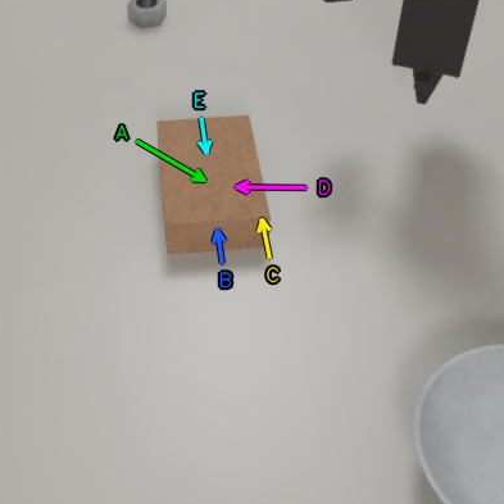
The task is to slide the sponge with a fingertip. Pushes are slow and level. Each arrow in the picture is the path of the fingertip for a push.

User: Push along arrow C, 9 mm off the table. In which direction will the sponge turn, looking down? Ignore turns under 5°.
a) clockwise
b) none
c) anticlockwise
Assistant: c
